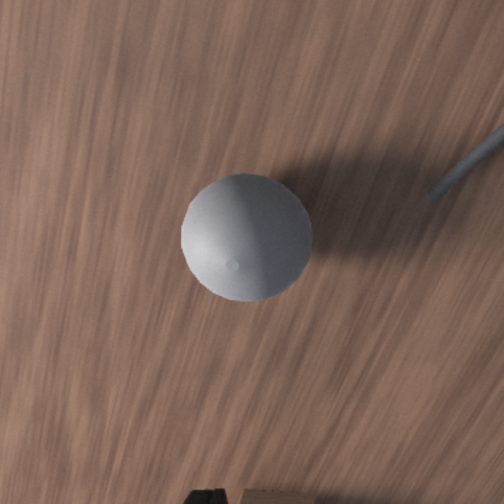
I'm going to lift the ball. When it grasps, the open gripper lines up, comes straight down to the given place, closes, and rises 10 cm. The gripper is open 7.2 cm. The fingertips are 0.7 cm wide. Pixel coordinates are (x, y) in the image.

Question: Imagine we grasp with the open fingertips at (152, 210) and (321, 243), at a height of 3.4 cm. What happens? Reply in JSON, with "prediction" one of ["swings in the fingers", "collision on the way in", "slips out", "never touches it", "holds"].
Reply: {"prediction": "holds"}
